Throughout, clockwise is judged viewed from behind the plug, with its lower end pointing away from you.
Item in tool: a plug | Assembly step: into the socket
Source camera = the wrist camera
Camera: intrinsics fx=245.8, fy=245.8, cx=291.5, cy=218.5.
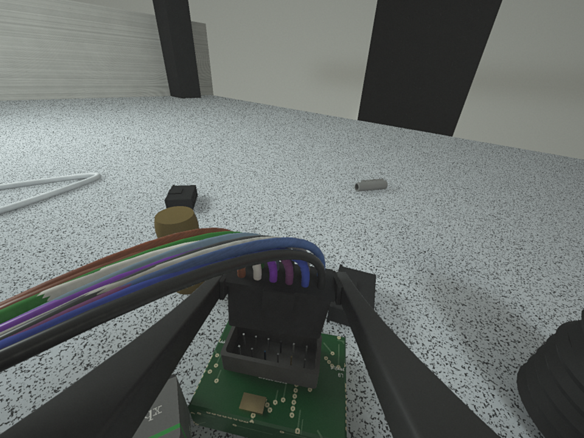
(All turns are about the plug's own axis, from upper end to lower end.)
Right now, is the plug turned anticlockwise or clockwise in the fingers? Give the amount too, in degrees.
Clockwise, 4 degrees
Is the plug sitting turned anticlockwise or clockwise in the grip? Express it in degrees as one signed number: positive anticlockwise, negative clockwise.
-4
